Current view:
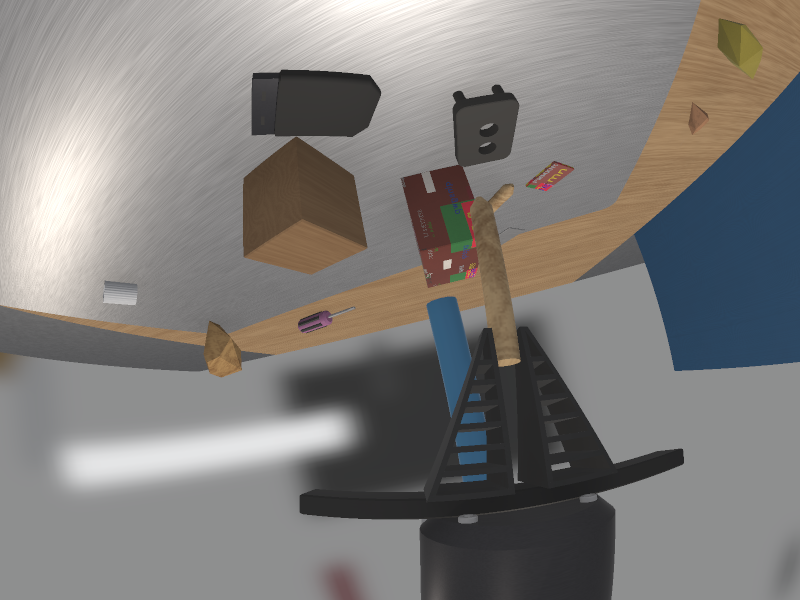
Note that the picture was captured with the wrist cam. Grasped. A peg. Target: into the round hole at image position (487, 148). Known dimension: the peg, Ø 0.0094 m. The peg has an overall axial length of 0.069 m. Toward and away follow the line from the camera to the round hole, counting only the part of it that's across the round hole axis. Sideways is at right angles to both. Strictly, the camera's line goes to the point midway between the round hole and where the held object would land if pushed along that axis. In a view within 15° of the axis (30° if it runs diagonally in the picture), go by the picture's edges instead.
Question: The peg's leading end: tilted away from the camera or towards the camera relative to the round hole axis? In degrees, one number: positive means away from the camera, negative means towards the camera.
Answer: +16

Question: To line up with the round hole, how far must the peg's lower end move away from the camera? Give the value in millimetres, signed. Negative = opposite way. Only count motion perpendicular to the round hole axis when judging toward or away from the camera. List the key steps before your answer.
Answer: Leading end at (479, 199), round hole at (487, 148)
Gap along the axis ≈ 34.9 mm
Pushed straight in, it lands at (455, 138)
Its miss has a component of 21.0 px towards the camera
Scale that way ≈ 1.21 px/mm
Offset = 21.0 / 1.21 = 17.4 mm
Final answer: +17.4
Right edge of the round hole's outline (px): (496, 145)
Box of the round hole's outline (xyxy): [478, 142, 496, 154]
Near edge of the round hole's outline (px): (485, 143)
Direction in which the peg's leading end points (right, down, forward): [-0.02, -0.91, 0.42]
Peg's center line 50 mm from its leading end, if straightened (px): (515, 313)
